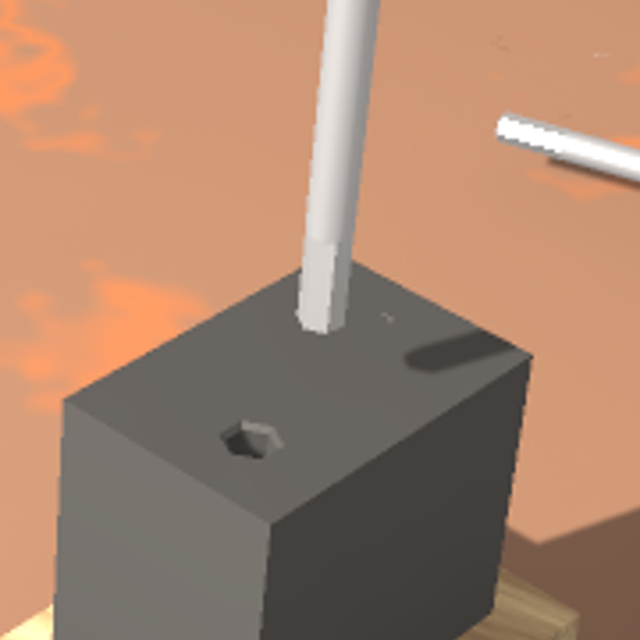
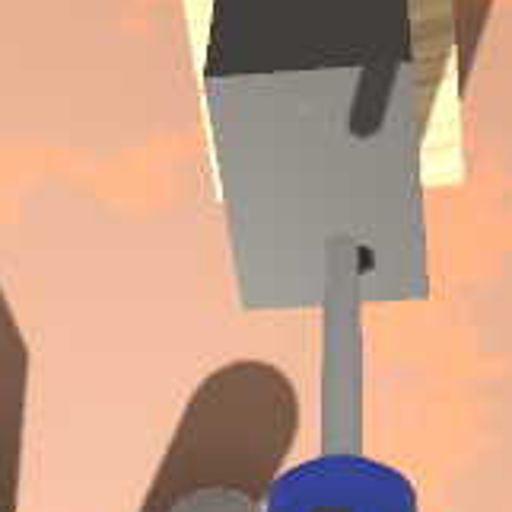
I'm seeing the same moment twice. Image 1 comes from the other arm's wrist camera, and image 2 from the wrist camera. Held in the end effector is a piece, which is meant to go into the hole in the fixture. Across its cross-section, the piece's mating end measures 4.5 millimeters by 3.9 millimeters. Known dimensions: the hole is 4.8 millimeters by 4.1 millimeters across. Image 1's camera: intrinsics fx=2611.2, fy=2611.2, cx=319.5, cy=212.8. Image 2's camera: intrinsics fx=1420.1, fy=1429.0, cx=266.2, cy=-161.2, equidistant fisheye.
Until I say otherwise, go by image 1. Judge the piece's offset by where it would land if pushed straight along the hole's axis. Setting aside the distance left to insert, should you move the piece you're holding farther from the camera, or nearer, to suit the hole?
Nearer
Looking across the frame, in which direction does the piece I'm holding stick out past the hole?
To the right.
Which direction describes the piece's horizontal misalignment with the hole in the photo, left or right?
Right
